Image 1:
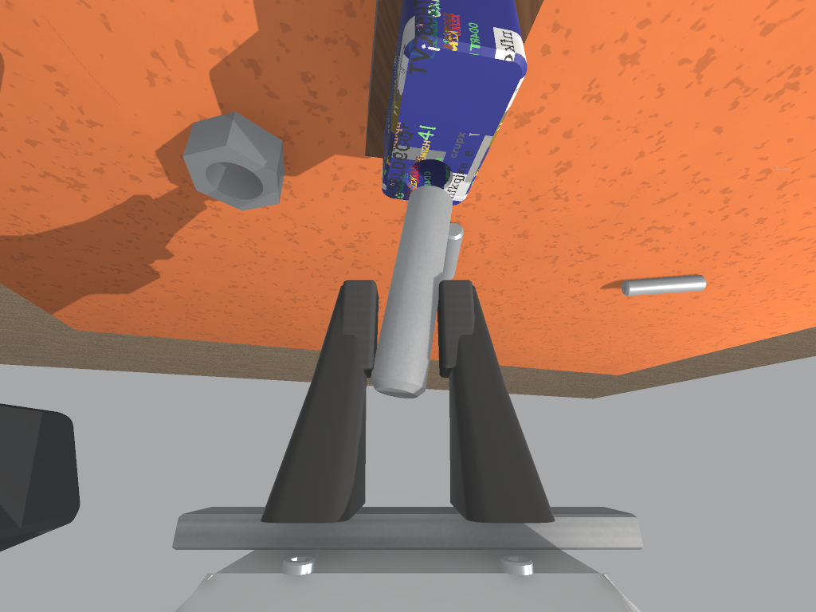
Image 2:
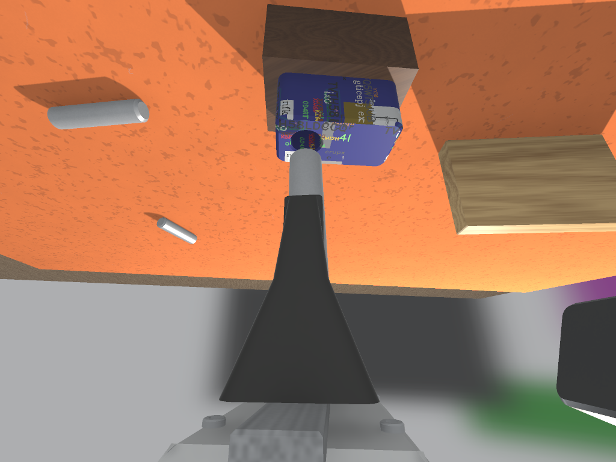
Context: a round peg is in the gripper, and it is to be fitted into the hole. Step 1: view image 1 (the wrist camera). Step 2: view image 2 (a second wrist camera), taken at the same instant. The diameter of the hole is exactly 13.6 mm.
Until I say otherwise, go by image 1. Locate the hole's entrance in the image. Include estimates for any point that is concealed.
(428, 177)
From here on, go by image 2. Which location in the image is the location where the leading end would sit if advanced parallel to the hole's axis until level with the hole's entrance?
(305, 144)
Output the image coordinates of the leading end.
(305, 158)
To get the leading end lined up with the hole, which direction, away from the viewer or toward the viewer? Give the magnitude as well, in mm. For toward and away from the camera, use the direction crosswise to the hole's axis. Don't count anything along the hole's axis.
Toward, 0.7 mm
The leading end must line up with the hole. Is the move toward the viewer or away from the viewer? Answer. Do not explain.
Toward
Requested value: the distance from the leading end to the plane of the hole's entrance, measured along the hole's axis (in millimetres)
7.6 mm
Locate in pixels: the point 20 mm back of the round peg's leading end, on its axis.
(306, 194)
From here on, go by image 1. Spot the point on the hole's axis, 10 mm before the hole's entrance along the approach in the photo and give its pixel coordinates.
(429, 203)
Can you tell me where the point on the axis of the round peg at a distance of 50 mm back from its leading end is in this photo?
(403, 352)
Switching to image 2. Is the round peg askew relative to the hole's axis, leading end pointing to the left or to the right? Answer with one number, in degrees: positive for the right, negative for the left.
-1
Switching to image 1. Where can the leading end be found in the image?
(431, 197)
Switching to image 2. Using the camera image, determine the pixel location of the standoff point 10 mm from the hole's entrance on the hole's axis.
(305, 161)
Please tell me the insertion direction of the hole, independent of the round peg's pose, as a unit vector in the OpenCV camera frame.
[0.00, -0.92, 0.39]
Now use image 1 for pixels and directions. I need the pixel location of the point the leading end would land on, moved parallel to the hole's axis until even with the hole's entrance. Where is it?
(430, 178)
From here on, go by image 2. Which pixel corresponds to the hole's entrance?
(305, 142)
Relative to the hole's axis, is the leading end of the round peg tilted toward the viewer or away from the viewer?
Away
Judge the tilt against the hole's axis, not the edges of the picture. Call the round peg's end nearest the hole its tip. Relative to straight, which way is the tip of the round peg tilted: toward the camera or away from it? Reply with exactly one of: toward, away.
away
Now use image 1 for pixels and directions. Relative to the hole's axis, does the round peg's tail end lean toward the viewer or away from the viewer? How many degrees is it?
Toward, 3°
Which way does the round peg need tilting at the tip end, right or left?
Left
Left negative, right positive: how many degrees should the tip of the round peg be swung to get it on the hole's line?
-9°
